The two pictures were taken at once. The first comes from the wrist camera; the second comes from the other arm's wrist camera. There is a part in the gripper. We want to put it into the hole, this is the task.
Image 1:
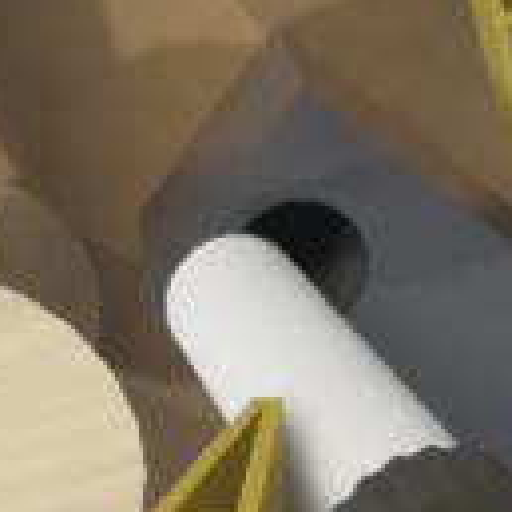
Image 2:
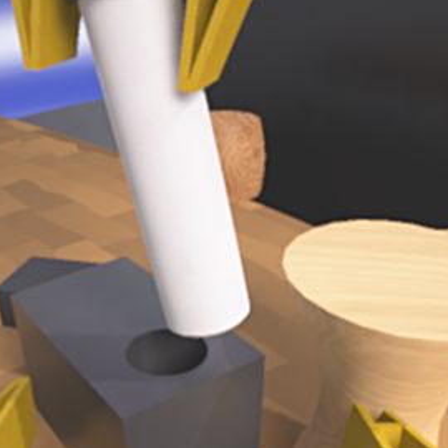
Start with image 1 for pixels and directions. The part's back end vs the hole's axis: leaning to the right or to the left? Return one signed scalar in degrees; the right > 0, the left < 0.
11
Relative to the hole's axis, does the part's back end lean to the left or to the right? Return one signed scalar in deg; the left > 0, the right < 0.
-11
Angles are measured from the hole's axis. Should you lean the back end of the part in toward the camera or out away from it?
toward
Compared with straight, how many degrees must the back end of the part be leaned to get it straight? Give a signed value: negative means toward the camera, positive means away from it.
-2°
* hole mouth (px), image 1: (300, 266)
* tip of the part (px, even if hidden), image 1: (232, 299)
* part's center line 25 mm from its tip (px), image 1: (287, 371)
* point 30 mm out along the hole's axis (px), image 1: (325, 349)
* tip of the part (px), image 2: (208, 317)
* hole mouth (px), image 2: (166, 350)
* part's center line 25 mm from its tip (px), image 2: (182, 210)
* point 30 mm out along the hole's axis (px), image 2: (159, 231)
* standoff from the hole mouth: 10 mm
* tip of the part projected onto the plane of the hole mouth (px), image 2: (209, 356)
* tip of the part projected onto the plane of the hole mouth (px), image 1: (228, 272)
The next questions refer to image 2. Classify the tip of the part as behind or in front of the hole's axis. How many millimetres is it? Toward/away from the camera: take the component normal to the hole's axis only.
in front, 3 mm
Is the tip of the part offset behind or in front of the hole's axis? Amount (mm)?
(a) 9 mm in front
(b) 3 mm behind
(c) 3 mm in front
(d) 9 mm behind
c
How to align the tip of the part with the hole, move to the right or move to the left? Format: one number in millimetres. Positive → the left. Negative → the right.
10
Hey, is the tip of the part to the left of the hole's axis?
no
